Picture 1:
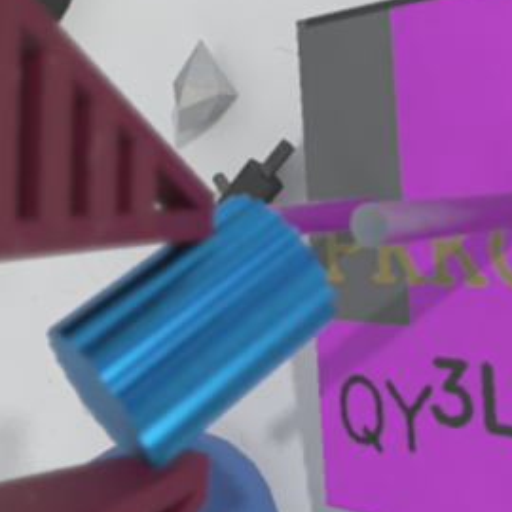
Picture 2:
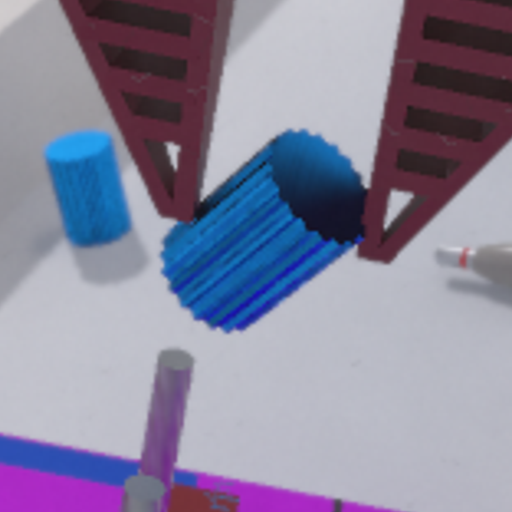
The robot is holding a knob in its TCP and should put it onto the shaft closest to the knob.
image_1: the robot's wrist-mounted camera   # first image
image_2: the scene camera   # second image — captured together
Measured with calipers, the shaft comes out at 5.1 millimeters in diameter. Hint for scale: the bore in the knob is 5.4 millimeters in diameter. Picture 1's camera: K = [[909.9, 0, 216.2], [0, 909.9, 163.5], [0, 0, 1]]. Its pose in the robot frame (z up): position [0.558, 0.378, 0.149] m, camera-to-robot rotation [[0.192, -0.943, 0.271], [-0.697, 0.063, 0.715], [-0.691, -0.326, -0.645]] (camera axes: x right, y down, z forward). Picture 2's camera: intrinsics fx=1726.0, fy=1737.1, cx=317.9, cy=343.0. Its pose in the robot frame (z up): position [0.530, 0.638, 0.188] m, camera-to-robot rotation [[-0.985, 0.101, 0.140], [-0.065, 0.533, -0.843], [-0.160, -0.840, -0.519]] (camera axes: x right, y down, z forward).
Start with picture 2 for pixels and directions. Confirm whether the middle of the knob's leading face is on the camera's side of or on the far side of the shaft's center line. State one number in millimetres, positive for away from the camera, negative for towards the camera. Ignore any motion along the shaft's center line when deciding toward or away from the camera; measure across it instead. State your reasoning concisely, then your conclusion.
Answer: Picture 2: leading end at (211, 276), shaft at (176, 358)
Picture 1: leading end at (278, 261), shaft at (368, 225)
Let g be the gap along the axis, d the offset away from picture 2's camera, and s the offset to the right in picture 2
s ≈ 2.7 mm
In picture 2 it looks 11.3 mm out along the axis: 0.83 g + 0.56 d = 11.3
In picture 1 it looks 9.7 mm out along the axis: 0.59 g - 0.8 d + 0.04 s = 9.7
Solving: g = 14.5 mm, d = -1.3 mm
Answer: -1.3

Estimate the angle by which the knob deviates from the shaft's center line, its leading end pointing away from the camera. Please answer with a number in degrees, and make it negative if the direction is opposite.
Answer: 18

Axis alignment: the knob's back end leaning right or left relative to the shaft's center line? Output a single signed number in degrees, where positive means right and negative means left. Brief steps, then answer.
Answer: Leading end at (211, 276)
20 mm back along its center line: (305, 199)
If it were straight, that would be at (236, 141)
The difference has a component of 77.3 px right
At about 8.03 px/mm, that's 77.3 / 8.03 = 9.6 mm
Its back end leans asin(9.6 / 20) = 29° that way, so its leading end points left
Answer: 29
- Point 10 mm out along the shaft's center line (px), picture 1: (312, 231)
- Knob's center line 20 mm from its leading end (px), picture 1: (126, 379)
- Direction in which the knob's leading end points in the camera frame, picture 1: [0.75, -0.52, 0.41]
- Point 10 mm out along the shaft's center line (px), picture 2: (187, 297)
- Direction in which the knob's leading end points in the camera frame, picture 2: [-0.62, 0.45, 0.64]
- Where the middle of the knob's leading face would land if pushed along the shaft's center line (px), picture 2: (194, 367)
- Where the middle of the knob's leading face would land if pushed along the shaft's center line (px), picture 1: (362, 249)

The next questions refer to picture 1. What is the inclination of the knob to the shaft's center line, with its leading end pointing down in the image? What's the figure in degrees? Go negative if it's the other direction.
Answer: -28

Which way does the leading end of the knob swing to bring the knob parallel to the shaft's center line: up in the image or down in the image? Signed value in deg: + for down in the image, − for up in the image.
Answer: 28
